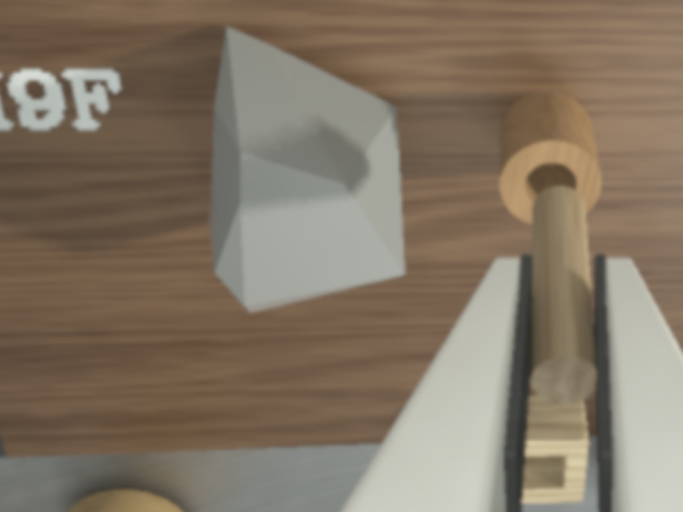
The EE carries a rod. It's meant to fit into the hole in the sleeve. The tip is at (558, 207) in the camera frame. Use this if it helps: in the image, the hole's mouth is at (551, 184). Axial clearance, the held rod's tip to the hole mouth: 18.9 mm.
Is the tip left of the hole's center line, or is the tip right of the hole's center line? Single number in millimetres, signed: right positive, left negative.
1.0

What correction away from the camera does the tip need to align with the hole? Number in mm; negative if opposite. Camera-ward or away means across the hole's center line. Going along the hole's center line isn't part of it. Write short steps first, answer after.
Tip at (558, 207), hole at (551, 184)
Gap along the axis ≈ 18.9 mm
Pushed straight in, it lands at (552, 149)
Its miss has a component of 34.7 px toward the camera
Scale that way ≈ 4.38 px/mm
Offset = 34.7 / 4.38 = 7.9 mm
So: 7.9

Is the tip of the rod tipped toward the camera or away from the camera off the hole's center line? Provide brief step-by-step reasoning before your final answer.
If it were straight, the rod would be seen about 35° from end-on
It's seen about 37° from end-on
Its tail end leans 37 - 35 = 2° away from the camera, so its tip points toward the camera
So: Toward
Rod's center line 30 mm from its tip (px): (563, 337)
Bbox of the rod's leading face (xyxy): [532, 186, 584, 228]
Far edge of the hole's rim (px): (553, 206)
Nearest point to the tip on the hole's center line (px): (556, 245)
